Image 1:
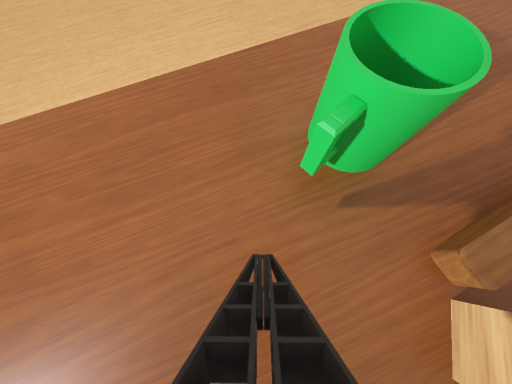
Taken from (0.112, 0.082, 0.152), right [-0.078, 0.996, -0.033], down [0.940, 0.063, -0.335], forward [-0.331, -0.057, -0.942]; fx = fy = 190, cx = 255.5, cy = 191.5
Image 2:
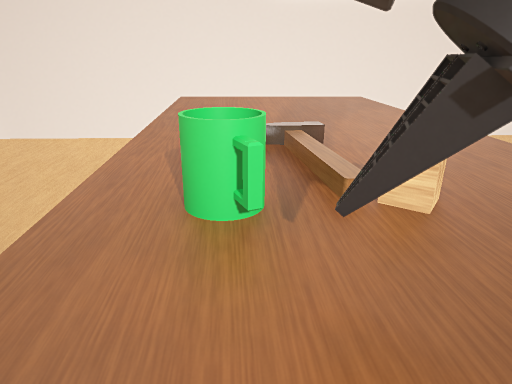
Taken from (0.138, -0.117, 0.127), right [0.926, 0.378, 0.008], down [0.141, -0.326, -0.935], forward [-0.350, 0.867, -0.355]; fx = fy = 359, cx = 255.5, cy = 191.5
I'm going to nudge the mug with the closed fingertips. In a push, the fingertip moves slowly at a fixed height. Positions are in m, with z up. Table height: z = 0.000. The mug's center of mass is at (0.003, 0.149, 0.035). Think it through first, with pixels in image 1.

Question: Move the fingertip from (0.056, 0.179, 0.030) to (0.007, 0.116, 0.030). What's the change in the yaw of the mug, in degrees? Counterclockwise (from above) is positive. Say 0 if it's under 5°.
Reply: Center of mass: (362, 113)
Path: (412, 184) to (315, 120)
Looking along the push, its line passes 0.024 m left of the center of mass.
Pushing on the left turns it clockwise.
Answer: -33
